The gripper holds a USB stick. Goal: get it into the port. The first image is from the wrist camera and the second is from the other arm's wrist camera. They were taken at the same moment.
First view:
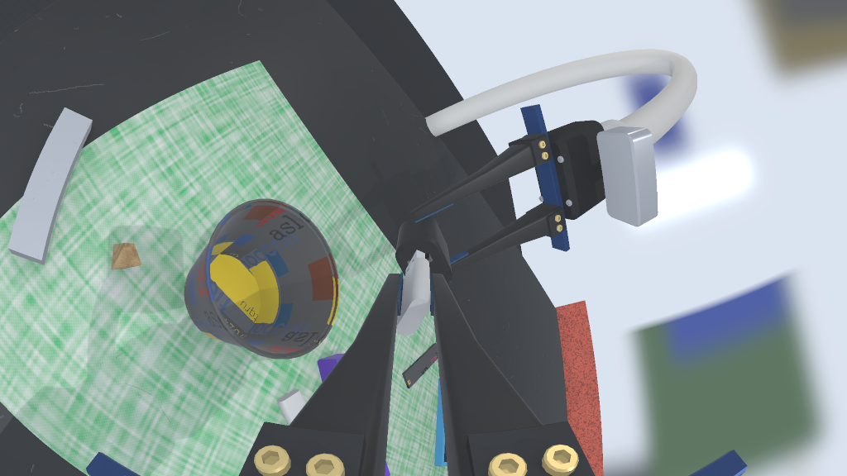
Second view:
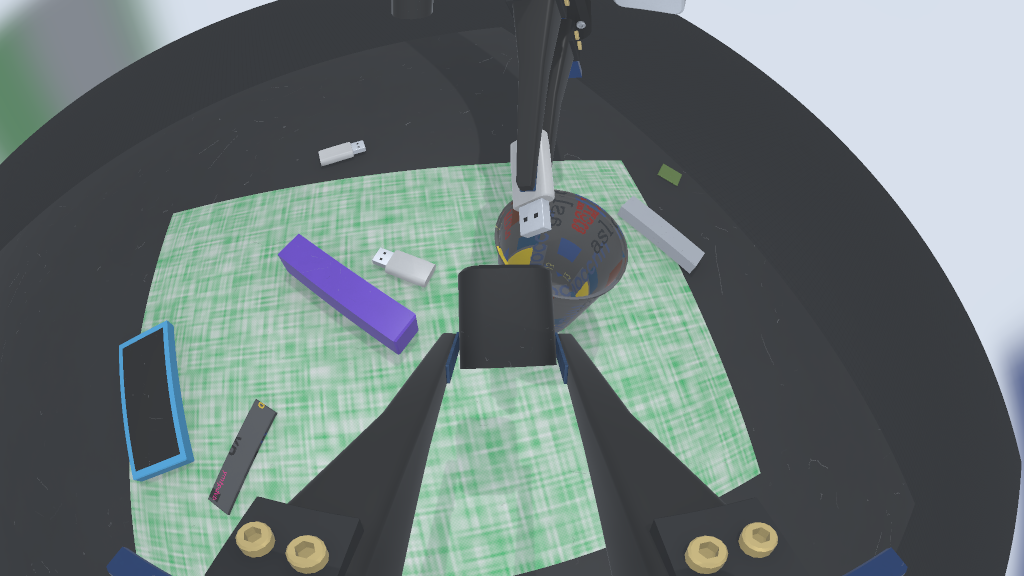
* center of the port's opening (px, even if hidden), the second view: (515,272)
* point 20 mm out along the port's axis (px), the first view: (419,281)
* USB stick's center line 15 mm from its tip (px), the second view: (533,197)
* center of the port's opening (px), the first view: (419,261)
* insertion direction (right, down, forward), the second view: [0.04, 0.98, -0.21]
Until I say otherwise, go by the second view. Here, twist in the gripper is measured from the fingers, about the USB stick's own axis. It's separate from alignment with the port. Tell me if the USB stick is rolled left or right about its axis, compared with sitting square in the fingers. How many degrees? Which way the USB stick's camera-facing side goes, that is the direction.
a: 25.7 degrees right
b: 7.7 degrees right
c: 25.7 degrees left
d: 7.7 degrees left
c
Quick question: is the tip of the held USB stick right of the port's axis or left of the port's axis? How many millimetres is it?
right, 8.3 mm
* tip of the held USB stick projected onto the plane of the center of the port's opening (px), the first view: (415,247)
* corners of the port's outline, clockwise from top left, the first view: (406,261), (429,252), (433,260), (411,269)
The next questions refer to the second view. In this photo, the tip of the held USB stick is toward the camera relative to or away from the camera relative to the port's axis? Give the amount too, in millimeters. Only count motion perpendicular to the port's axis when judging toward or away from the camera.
toward, 0.1 mm
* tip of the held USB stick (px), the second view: (535,232)
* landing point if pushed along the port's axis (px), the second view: (538,271)
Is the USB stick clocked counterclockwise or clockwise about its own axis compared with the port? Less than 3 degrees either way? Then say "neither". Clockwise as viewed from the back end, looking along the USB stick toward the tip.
counterclockwise
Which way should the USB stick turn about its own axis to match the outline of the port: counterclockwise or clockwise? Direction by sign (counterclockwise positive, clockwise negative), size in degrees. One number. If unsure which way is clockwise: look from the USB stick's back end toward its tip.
-39.7
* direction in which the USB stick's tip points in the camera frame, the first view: [0.00, -0.41, 0.91]
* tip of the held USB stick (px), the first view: (415,261)
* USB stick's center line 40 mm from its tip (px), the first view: (413,314)
